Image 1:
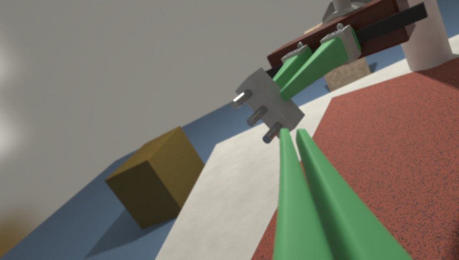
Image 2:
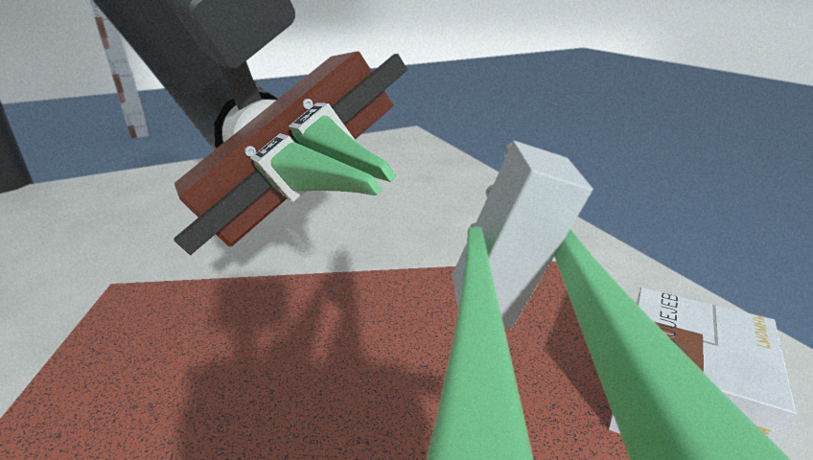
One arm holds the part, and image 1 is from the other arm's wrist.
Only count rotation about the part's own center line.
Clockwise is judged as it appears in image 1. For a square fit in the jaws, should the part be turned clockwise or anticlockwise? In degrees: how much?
Clockwise, 19°

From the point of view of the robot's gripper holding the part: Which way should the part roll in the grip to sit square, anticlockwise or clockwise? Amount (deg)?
Anticlockwise, 19°

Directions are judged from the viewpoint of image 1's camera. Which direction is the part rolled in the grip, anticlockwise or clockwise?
Anticlockwise
